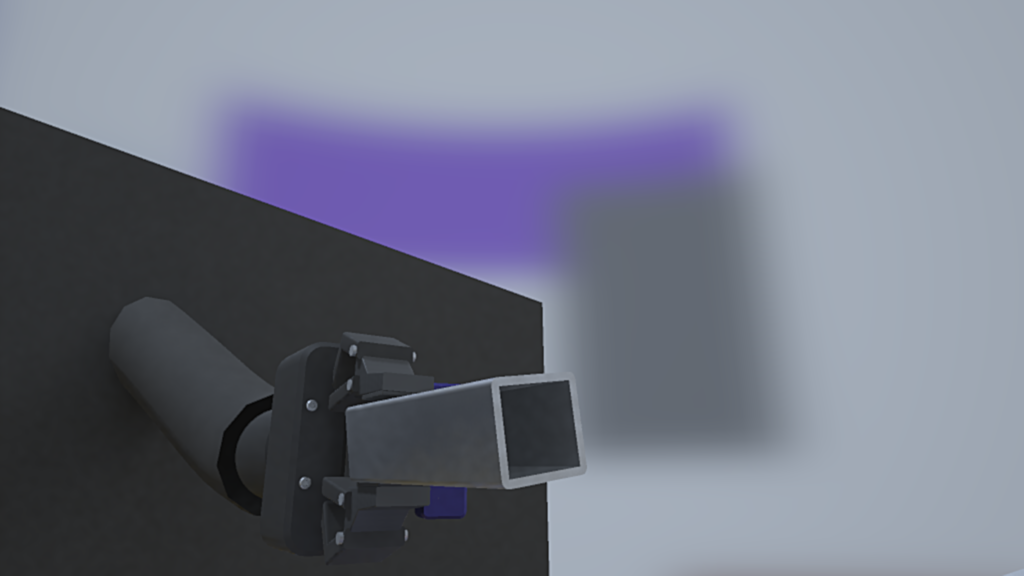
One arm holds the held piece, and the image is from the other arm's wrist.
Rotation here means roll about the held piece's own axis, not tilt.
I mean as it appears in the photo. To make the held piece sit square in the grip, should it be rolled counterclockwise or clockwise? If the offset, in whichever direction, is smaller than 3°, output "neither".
clockwise
